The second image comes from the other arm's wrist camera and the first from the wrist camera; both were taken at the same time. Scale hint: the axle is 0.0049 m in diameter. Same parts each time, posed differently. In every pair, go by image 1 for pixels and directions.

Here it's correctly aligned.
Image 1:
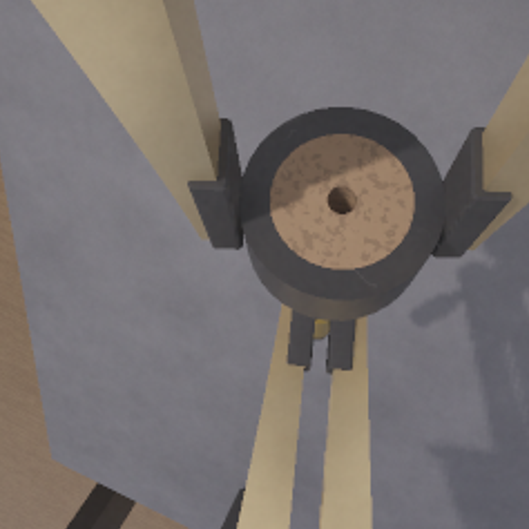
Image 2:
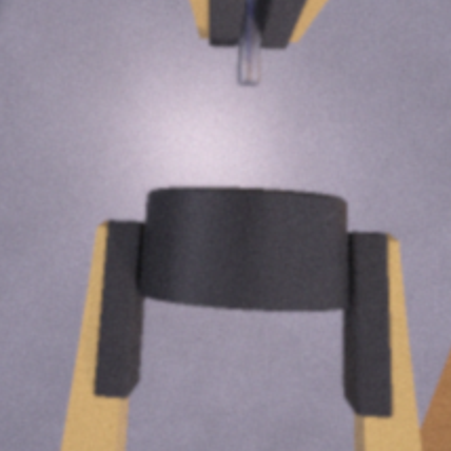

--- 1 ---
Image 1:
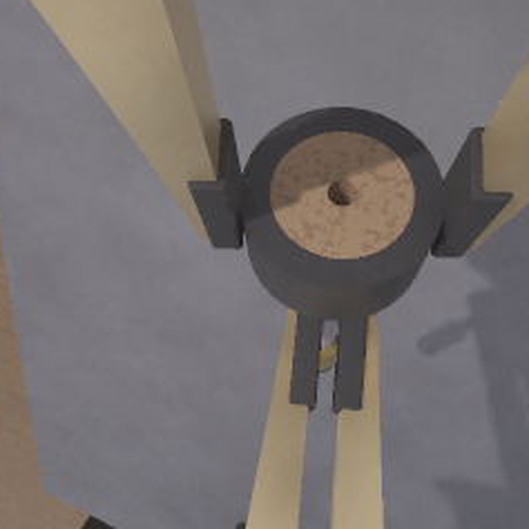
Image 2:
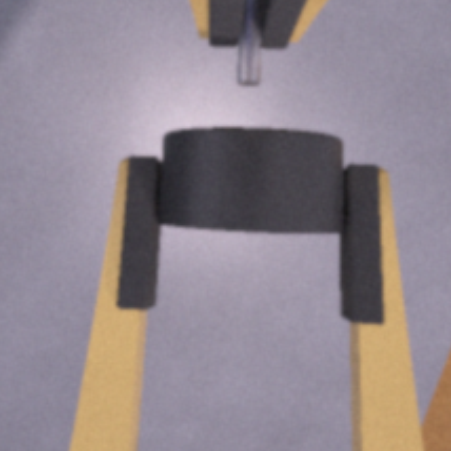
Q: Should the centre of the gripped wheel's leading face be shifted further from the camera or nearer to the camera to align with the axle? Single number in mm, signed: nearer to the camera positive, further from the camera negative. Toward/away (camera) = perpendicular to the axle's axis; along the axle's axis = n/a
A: 10
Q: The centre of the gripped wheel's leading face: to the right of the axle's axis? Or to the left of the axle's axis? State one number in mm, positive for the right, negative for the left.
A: -3
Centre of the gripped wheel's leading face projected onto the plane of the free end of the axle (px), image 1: (332, 252)

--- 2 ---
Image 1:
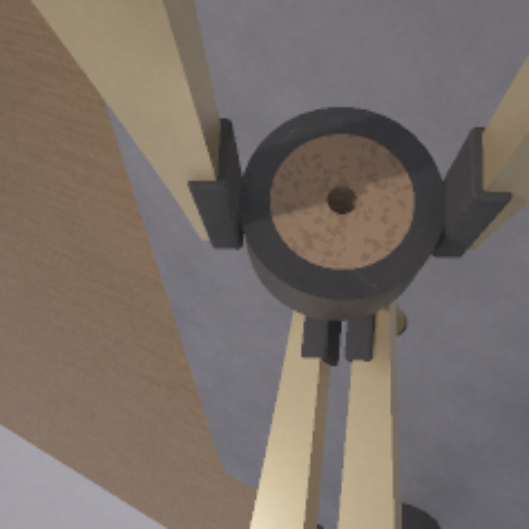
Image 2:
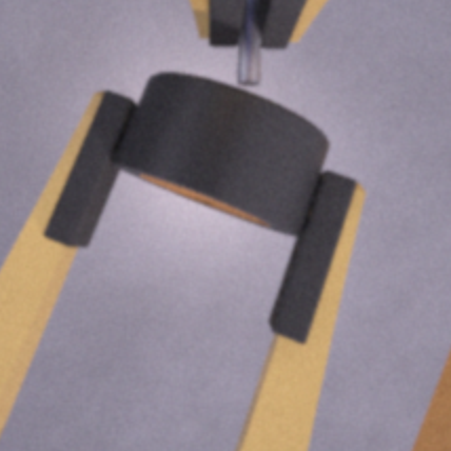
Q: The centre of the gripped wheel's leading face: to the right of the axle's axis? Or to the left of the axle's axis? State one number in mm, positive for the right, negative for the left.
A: 2
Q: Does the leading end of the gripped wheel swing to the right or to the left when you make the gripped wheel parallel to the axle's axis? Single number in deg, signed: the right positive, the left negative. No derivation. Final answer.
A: 18
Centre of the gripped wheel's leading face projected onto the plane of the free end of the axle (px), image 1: (341, 244)

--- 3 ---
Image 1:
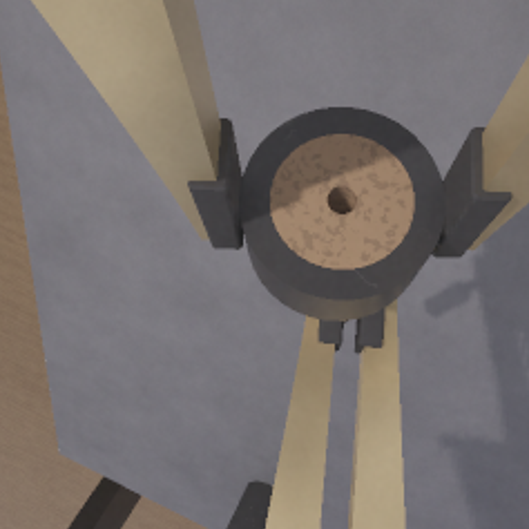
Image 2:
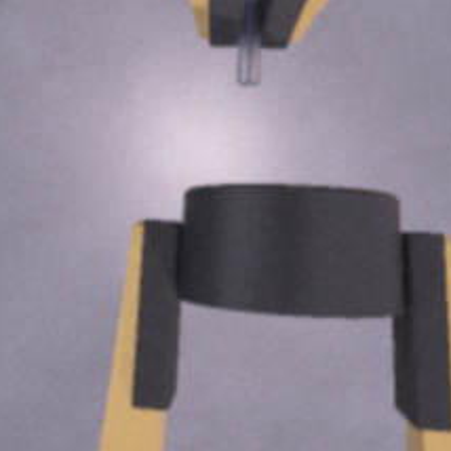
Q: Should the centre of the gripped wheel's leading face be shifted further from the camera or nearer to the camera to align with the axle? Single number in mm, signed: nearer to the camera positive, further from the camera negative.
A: -8
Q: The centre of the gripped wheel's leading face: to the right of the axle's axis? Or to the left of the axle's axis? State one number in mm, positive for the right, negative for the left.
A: -7
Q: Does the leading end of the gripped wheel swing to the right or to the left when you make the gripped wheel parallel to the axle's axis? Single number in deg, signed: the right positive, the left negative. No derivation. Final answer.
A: 0
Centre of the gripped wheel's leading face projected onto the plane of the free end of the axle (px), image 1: (329, 265)
